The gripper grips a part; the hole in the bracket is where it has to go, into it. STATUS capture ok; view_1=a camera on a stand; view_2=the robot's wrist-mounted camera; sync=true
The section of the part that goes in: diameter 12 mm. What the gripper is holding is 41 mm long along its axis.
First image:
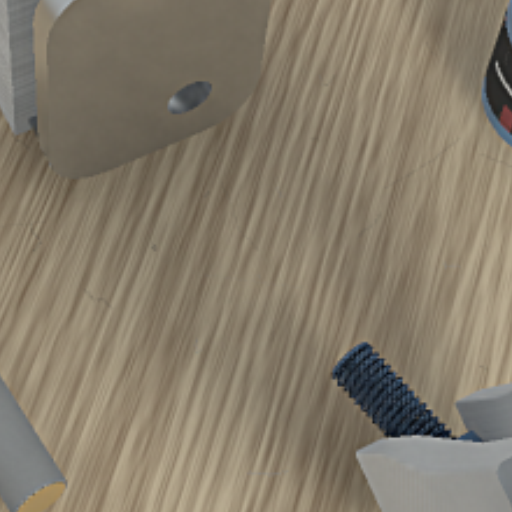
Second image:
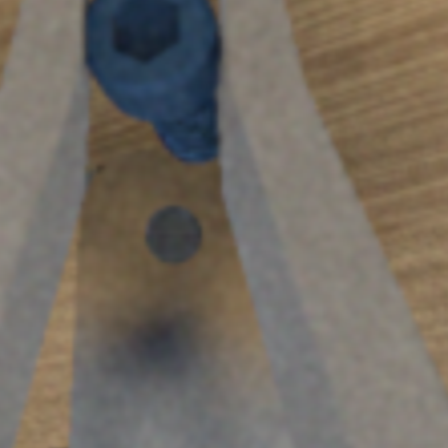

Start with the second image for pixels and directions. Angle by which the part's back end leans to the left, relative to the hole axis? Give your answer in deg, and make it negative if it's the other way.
11

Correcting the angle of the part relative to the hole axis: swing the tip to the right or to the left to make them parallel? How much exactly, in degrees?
Left, 11°

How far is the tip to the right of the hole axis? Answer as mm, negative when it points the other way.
2.6

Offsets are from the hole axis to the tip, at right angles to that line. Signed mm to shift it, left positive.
2.6 mm

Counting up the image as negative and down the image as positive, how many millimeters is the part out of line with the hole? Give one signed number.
+4.5 mm

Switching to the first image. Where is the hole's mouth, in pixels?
x=189, y=97

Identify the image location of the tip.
x=349, y=359

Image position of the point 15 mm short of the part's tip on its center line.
x=395, y=408

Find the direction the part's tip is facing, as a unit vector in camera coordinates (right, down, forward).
[-0.62, -0.63, 0.48]

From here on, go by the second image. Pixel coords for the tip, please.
x=197, y=129

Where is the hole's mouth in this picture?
x=173, y=234

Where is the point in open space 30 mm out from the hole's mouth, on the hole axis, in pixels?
x=175, y=194

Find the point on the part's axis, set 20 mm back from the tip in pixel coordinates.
x=174, y=84

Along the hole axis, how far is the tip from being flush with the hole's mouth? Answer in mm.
81.5 mm

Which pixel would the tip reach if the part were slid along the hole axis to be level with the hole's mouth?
x=185, y=255

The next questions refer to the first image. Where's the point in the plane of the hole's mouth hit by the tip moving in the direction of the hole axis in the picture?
x=181, y=91

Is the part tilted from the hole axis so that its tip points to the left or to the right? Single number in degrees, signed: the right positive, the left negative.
-11
